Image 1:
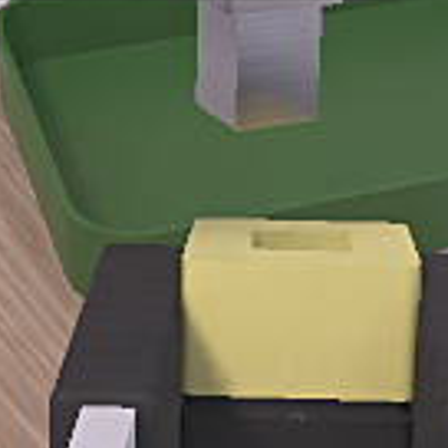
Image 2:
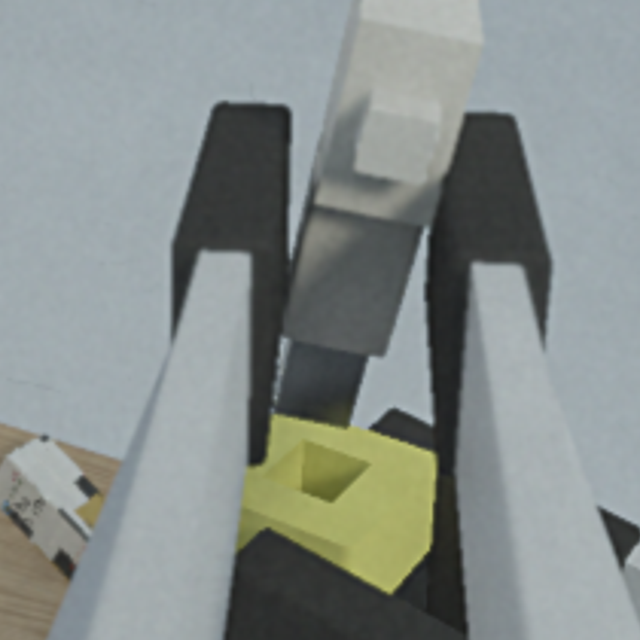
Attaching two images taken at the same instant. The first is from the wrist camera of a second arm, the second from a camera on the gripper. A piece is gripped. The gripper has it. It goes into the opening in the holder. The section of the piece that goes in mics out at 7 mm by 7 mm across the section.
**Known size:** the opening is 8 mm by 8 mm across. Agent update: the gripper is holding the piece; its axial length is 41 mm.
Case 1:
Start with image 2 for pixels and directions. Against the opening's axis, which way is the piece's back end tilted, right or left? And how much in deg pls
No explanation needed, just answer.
11° right
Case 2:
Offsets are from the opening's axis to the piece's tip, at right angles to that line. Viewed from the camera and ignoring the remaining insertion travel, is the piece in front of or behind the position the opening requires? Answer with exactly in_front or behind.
in_front
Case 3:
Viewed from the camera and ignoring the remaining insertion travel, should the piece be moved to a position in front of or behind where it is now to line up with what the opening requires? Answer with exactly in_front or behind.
behind
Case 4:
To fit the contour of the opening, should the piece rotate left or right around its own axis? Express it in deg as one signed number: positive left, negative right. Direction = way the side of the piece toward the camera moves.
28
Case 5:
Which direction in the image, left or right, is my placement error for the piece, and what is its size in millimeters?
Left, 0.7 mm
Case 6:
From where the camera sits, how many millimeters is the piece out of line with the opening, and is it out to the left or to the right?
0.7 mm, to the left
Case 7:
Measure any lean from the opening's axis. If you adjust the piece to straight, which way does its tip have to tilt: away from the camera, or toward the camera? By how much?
Toward the camera, 6 degrees
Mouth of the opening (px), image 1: (301, 240)
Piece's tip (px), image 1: (256, 112)
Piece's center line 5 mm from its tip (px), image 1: (257, 50)
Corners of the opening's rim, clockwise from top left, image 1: (252, 230), (349, 232), (352, 251), (249, 248)
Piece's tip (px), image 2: (312, 399)
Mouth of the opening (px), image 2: (317, 470)
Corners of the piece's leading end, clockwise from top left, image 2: (278, 370), (350, 385), (348, 431), (272, 415)
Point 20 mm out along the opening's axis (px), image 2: (323, 287)
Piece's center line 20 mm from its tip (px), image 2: (361, 217)
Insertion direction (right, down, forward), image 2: [-0.02, 0.92, 0.38]
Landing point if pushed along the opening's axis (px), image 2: (309, 493)
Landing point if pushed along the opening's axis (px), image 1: (253, 242)
